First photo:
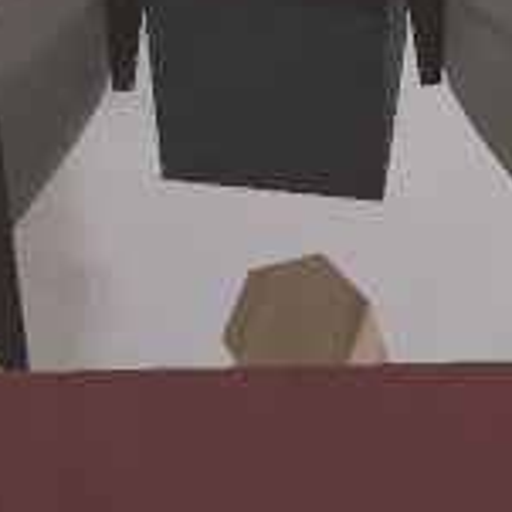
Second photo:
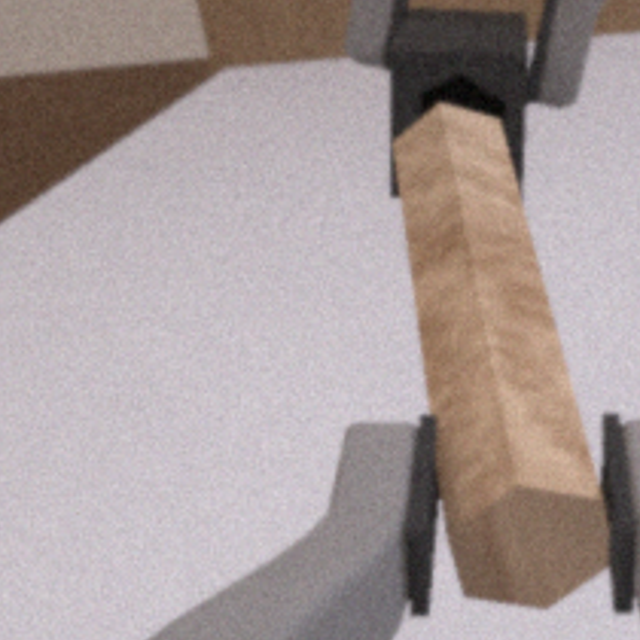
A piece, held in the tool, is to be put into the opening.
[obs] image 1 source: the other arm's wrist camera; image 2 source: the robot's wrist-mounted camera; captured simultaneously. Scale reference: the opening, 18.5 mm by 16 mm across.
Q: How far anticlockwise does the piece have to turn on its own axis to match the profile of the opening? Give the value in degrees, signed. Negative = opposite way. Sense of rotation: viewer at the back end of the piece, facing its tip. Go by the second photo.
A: -13

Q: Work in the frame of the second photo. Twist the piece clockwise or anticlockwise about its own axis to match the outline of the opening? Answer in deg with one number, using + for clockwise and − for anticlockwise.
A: 13

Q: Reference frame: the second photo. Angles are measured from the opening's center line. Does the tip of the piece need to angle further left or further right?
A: Further right

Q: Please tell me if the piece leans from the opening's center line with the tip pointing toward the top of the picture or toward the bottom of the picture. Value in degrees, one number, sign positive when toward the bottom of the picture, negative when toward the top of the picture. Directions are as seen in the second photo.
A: -13

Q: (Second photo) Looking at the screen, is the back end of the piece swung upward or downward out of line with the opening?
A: downward

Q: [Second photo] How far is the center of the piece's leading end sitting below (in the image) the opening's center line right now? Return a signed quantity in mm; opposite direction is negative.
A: -3

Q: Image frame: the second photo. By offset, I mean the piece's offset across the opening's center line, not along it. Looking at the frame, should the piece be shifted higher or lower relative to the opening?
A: Lower
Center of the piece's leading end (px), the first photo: (295,320)
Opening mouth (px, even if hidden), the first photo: (291,103)
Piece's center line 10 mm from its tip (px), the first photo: (311,357)
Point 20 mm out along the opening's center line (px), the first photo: (295,230)
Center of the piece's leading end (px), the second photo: (452,158)
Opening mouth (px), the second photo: (458,127)
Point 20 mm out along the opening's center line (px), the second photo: (453,159)
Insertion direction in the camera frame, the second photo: [-0.03, -0.40, 0.91]
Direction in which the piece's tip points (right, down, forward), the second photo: [-0.15, -0.60, 0.79]
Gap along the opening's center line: 32 mm
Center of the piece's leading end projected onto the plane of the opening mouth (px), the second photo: (459,108)
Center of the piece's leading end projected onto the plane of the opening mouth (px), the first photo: (288,125)
